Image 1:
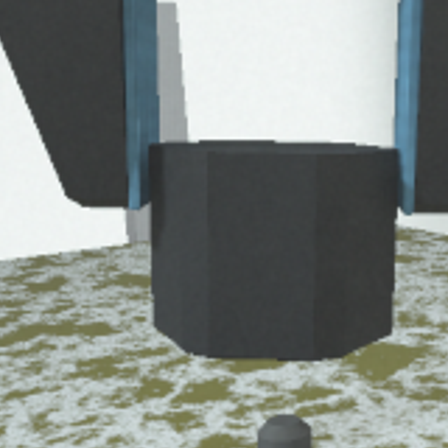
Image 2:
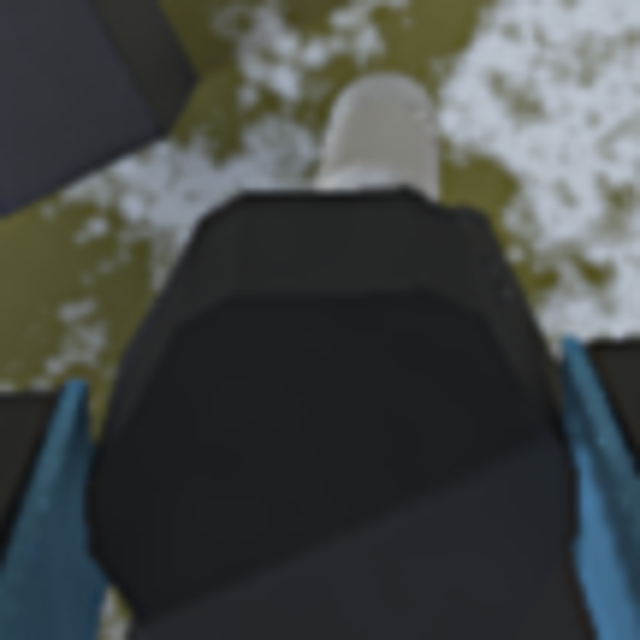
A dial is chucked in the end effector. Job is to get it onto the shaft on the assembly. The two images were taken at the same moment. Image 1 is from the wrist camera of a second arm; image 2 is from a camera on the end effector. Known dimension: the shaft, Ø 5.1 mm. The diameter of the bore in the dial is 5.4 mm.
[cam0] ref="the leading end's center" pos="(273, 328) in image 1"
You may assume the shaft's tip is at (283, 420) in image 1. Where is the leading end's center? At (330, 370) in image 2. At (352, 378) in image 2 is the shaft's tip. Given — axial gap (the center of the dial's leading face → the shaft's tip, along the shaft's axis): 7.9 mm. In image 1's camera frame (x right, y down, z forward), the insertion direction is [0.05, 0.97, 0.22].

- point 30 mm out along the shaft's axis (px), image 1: (260, 89)
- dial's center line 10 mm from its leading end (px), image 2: (332, 446)
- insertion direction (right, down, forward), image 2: [0.01, -0.17, 0.99]
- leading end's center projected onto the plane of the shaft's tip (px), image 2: (338, 320)
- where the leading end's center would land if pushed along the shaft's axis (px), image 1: (279, 406)
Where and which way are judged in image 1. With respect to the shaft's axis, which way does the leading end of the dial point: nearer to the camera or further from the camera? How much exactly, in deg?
0 degrees
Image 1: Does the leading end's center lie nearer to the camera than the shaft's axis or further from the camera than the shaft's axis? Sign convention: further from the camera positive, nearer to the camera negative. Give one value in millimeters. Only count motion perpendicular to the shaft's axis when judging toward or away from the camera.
4
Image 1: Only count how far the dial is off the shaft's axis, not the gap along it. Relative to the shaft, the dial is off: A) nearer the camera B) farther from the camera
B
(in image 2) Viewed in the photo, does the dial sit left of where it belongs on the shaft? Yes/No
Yes
